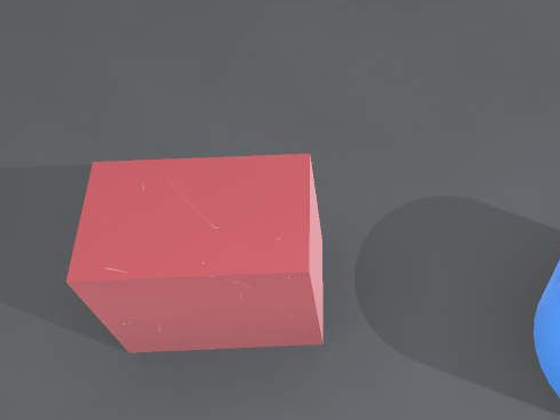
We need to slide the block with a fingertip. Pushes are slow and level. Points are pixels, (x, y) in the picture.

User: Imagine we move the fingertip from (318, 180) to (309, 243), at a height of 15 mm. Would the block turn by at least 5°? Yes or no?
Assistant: Yes
